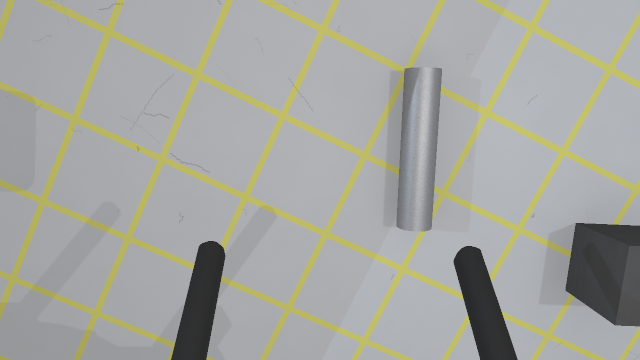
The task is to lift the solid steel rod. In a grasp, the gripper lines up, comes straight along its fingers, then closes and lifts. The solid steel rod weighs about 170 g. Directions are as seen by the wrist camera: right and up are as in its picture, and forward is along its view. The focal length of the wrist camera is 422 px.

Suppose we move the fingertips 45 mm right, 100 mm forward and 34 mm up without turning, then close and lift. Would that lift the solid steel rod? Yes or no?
Yes

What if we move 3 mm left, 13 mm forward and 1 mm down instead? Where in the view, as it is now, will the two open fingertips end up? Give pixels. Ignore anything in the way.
(225, 243) and (431, 247)

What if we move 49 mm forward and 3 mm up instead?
(253, 219) and (414, 223)

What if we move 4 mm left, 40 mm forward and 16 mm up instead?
(239, 187) and (410, 191)

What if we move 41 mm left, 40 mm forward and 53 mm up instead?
(137, 89) and (310, 94)

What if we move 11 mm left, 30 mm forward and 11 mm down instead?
(213, 266) and (396, 269)

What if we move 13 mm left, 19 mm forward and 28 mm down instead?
(199, 325) and (395, 327)
